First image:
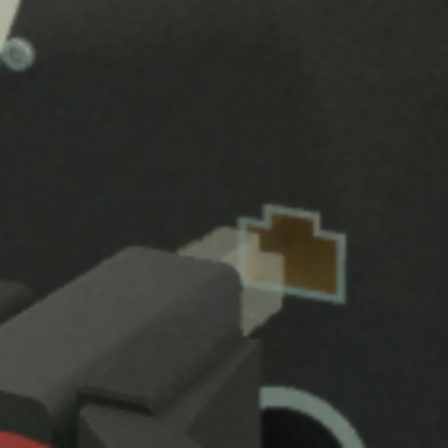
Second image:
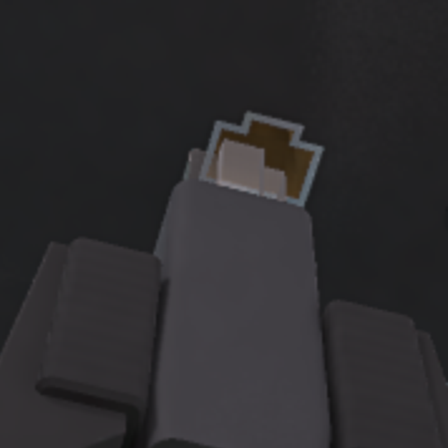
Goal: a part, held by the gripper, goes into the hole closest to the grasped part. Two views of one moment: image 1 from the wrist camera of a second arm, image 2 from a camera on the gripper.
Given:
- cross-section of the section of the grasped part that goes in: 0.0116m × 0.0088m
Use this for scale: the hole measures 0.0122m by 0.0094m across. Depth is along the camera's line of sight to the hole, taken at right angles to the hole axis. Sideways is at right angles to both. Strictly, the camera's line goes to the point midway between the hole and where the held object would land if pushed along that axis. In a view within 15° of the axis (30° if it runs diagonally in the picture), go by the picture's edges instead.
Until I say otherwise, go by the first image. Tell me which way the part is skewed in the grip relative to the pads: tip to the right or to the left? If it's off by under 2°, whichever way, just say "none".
none

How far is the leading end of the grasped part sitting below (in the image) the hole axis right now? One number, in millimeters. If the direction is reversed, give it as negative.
-2.9

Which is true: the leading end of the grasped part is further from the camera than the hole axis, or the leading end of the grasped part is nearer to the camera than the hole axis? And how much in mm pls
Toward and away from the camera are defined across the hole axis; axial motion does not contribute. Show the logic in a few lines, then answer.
The first image: tip at (239, 272), hole at (291, 259)
The second image: tip at (231, 182), hole at (260, 164)
Let g be the gap along the axis, d the offset away from the first image's camera, and s the offset downward in the first image
s ≈ -2.9 mm
In the first image it looks 5.7 mm out along the axis: 0.53 g + 0.85 d + 0.01 s = 5.7
In the second image it looks -3.6 mm across the axis (right is positive): -0.88 d + 0.47 s = -3.6
Solving: g = 6.7 mm, d = 2.5 mm
Answer: 2.5 mm further

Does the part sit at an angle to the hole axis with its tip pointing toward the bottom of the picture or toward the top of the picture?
down
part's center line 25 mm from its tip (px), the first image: (140, 342)
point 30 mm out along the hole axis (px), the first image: (182, 354)
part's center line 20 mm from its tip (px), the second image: (228, 271)
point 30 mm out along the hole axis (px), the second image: (264, 308)
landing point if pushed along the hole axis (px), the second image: (231, 155)
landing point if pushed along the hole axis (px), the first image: (262, 253)
